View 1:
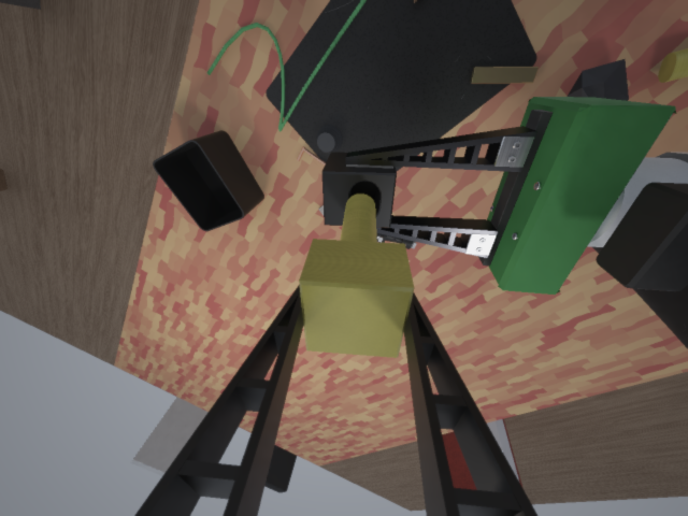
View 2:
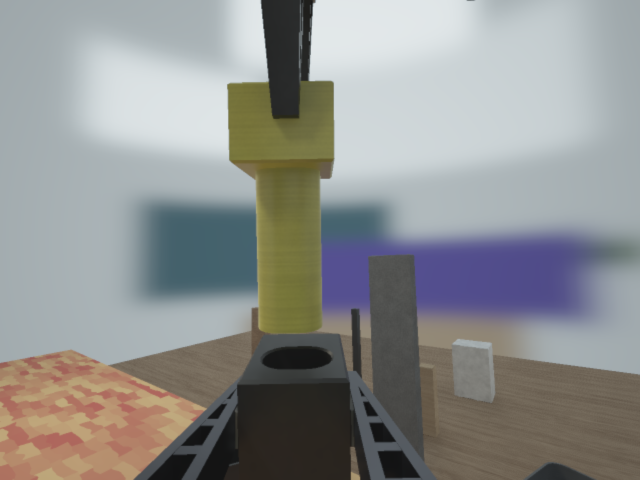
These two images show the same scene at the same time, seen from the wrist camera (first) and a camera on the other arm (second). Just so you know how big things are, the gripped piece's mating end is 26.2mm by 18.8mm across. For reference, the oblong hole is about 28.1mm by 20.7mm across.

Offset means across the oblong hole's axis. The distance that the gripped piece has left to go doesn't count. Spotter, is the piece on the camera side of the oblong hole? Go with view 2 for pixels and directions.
No

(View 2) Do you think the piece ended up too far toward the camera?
No

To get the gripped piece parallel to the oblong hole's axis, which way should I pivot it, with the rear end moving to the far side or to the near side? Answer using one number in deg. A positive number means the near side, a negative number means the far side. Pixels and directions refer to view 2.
0

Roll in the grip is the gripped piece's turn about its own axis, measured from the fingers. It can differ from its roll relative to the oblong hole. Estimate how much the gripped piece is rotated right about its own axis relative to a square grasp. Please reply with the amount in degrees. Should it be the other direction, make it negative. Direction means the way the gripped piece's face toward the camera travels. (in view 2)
0

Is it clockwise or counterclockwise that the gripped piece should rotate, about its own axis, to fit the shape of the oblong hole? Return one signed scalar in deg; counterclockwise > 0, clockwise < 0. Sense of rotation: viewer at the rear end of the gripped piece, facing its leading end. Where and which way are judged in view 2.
1
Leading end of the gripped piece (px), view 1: (360, 213)
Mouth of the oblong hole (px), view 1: (364, 202)
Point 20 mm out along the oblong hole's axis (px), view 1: (364, 215)
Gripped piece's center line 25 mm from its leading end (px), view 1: (359, 232)
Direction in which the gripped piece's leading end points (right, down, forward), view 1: [0.08, -0.58, 0.81]
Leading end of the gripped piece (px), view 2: (290, 325)
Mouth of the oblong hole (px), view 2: (297, 356)
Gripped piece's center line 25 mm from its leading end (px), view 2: (289, 265)
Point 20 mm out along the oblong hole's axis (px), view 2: (296, 308)
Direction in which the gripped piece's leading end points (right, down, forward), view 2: [0.01, 1.00, 0.03]
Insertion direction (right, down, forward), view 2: [0.01, 1.00, 0.03]
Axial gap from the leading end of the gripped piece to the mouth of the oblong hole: 0.0120 m
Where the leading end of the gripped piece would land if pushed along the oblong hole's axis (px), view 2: (291, 354)
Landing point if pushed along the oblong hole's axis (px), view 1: (360, 205)

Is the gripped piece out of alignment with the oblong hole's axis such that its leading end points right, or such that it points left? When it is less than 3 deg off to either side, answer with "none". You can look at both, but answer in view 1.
none
